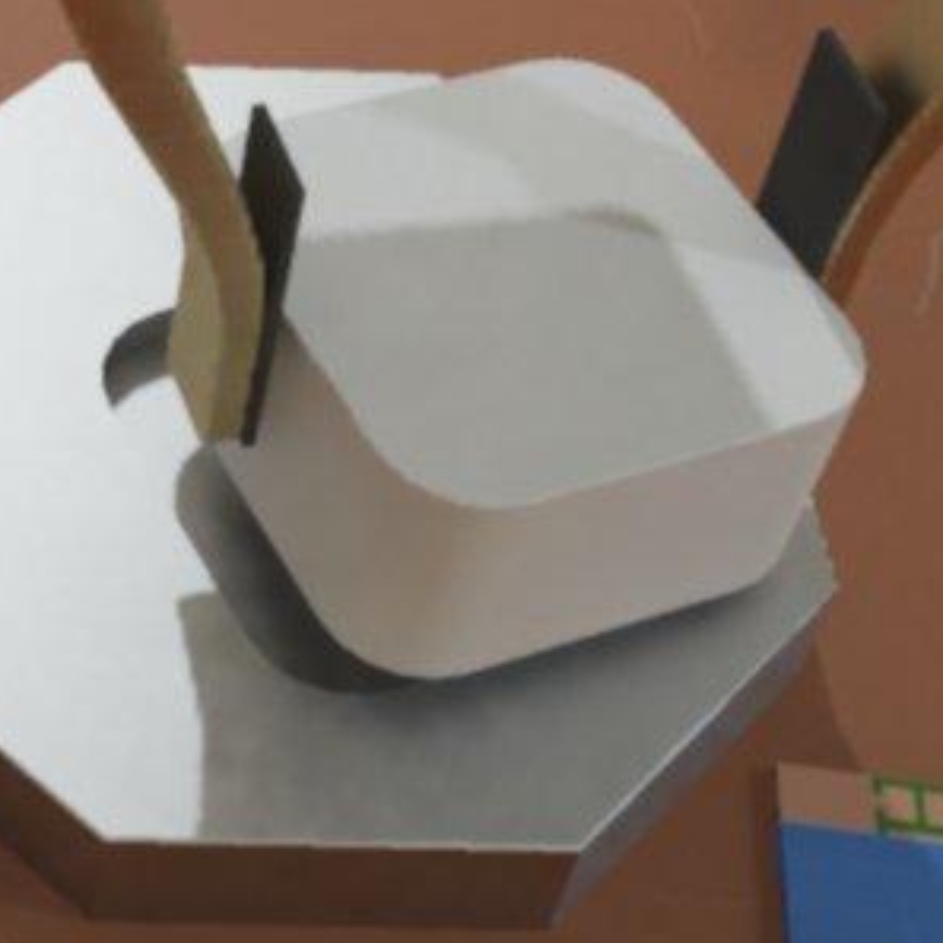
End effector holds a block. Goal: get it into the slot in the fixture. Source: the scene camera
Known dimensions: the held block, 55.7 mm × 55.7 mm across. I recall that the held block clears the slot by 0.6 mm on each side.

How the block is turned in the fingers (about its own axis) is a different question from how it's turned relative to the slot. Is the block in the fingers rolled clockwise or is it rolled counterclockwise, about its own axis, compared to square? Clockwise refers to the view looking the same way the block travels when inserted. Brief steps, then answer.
Across its bottom, its midline runs from [245, 501] to [681, 380]
Square in the fingers, that would run from [229, 470] to [700, 409]
So it's rolled about 9° counterclockwise
So: Counterclockwise
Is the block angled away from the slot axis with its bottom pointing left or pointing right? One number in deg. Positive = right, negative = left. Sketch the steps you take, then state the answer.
Bottom at [469, 439]
20 mm back along its center line: [512, 313]
If it were straight, that would be at [505, 315]
The difference has a component of 6.9 px right
At about 9.77 px/mm, that's 6.9 / 9.77 = 0.7 mm
Its upper end leans asin(0.7 / 20) = 2° that way, so its bottom points left
So: -2
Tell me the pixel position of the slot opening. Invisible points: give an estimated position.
[405, 447]
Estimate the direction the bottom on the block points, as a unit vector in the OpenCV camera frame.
[-0.09, 0.69, 0.72]
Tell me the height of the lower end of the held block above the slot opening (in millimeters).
4.0
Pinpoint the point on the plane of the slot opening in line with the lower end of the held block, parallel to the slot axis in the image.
[462, 462]
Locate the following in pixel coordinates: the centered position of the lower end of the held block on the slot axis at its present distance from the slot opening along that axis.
[411, 424]
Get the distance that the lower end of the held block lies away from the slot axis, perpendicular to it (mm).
6.5
